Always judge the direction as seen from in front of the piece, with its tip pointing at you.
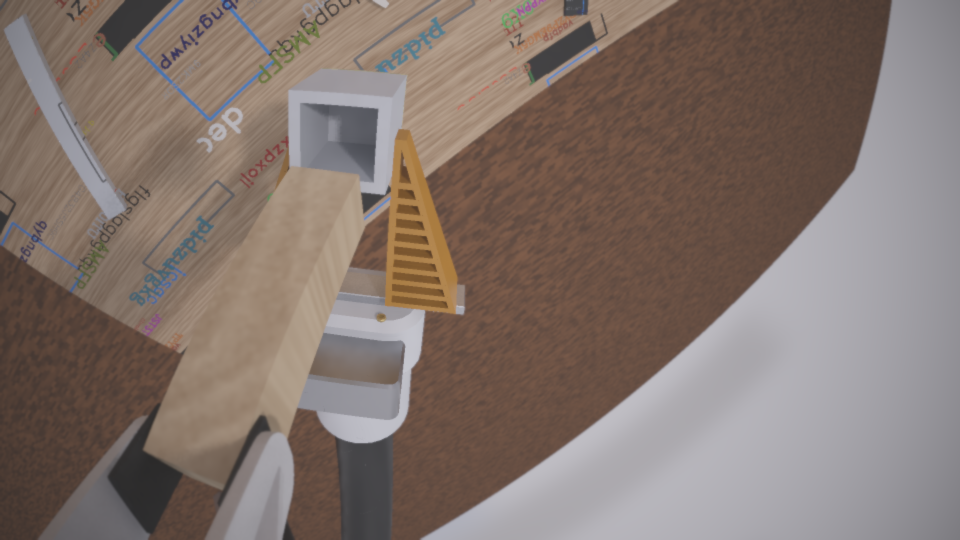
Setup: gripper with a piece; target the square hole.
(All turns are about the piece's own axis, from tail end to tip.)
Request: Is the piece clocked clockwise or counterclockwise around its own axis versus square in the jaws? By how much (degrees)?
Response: counterclockwise, 3.8°
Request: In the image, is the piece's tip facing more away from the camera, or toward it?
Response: away
